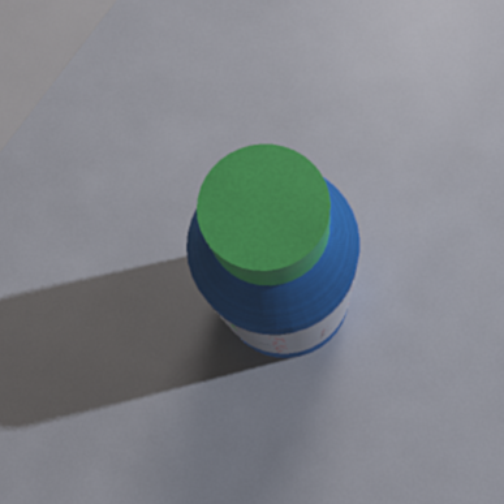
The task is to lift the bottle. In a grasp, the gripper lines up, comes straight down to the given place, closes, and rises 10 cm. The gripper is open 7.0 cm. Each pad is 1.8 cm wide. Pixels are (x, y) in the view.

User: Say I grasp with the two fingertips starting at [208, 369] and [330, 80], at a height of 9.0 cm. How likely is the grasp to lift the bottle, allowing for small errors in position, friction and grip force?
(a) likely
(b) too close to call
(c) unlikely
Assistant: a
